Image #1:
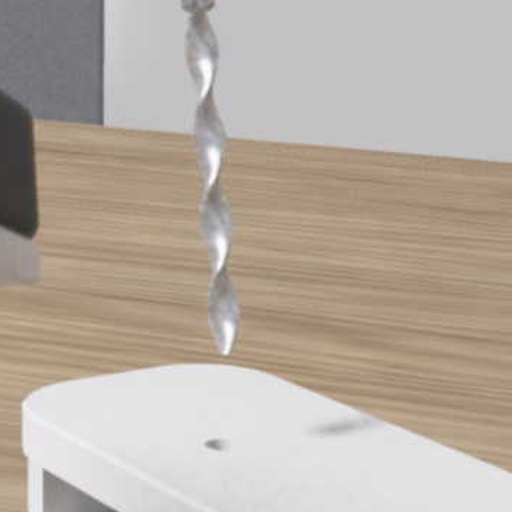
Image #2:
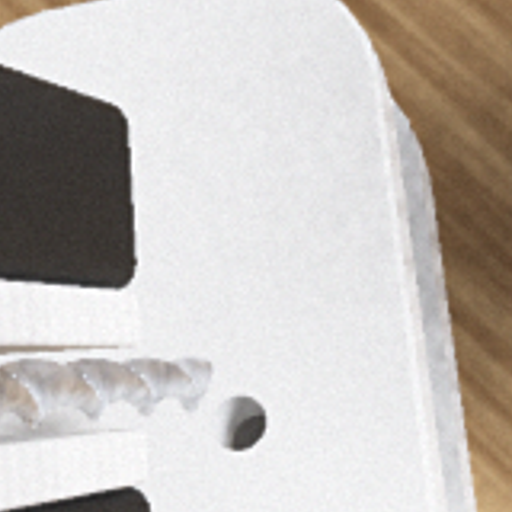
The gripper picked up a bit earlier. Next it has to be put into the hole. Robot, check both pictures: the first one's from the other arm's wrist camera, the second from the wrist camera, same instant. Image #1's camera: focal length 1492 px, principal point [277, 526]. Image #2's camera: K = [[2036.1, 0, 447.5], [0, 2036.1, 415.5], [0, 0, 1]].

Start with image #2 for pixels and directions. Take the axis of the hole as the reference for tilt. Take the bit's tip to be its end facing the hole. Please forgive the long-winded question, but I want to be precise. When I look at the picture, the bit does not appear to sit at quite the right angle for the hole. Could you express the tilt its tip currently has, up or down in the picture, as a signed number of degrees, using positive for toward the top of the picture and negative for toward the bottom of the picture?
+16°
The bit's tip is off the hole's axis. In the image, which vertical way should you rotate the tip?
Down
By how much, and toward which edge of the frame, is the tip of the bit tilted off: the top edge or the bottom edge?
16° toward the top edge
